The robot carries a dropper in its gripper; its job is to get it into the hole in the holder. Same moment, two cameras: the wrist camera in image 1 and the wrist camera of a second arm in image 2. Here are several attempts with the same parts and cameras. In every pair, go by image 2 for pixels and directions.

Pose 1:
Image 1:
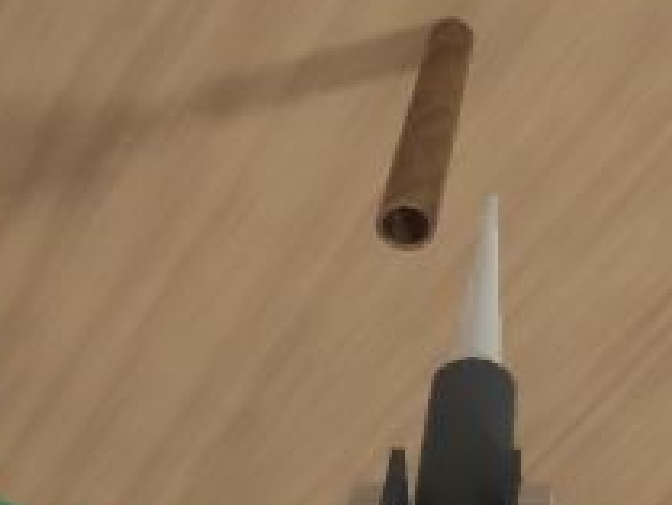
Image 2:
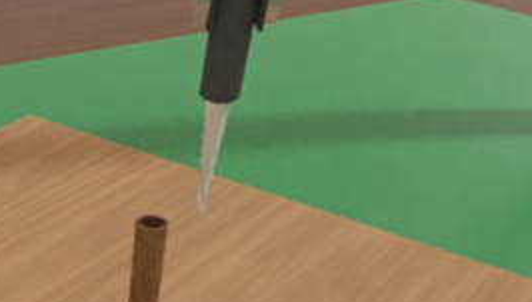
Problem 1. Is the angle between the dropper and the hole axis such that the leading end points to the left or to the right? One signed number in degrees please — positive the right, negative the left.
-0.7
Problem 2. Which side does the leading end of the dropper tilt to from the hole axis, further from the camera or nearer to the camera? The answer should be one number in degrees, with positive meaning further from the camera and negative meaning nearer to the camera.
2.8
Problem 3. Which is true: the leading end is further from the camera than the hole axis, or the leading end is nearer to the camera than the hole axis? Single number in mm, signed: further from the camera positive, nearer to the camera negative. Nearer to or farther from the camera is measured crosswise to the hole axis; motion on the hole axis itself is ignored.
7.9
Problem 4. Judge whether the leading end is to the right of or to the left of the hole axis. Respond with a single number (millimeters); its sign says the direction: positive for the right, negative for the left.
15.6
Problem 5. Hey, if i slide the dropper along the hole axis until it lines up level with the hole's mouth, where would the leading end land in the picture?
[198, 215]

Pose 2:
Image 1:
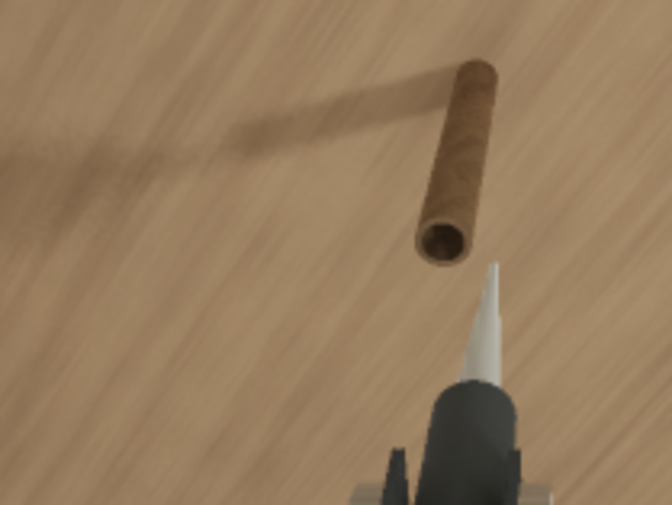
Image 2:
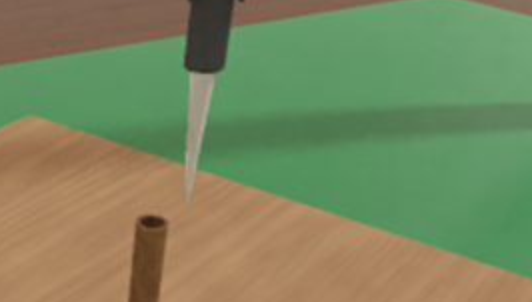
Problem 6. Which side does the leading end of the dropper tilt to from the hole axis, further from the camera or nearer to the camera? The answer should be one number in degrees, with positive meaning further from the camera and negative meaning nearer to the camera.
-5.0
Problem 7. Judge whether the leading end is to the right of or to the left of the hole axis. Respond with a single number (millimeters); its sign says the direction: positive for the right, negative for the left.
10.5
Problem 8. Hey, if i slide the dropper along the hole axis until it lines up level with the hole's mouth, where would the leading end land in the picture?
[183, 223]
